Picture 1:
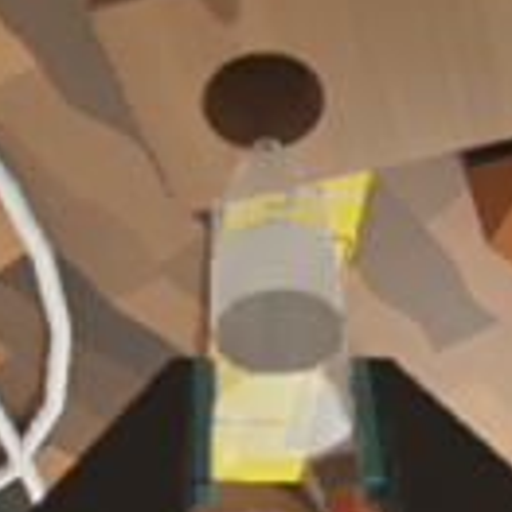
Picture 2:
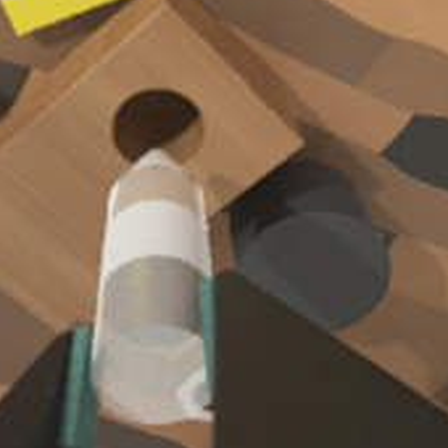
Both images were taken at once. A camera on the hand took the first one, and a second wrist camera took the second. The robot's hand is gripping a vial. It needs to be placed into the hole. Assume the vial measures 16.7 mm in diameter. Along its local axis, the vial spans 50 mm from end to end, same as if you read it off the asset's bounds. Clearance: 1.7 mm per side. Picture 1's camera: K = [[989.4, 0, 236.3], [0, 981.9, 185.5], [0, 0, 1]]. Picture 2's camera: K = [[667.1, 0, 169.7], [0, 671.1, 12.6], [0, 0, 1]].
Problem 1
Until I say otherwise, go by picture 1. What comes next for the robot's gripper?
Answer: It's lined up and straight, so push it straight in.
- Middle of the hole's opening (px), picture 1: (263,103)
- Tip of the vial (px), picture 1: (266,148)
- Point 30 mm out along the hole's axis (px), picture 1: (271,229)
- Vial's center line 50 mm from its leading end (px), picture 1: (284,416)
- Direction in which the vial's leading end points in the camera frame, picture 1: [-0.02, -0.65, 0.76]
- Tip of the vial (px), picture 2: (157,158)
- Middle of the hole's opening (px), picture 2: (158,130)
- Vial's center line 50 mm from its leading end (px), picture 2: (156,375)
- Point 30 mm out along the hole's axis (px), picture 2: (157,220)
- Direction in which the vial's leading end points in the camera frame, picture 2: [-0.02, -0.35, 0.94]
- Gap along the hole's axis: 11.4 mm
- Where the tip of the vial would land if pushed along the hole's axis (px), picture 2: (157,129)
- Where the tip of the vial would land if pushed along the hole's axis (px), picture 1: (263,105)
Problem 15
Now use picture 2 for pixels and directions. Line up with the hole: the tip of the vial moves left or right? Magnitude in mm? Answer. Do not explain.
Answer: Right, 0.2 mm
